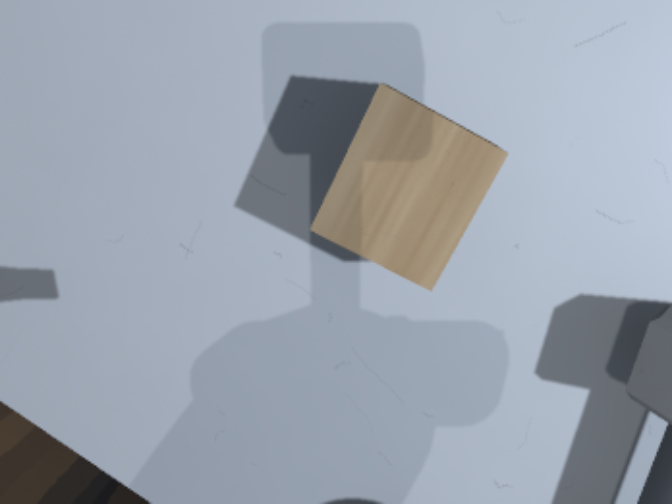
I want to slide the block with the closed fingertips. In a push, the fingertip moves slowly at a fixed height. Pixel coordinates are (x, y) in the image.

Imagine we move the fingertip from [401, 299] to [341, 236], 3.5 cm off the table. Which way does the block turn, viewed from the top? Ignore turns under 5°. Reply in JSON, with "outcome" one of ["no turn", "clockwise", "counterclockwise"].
{"outcome": "clockwise"}
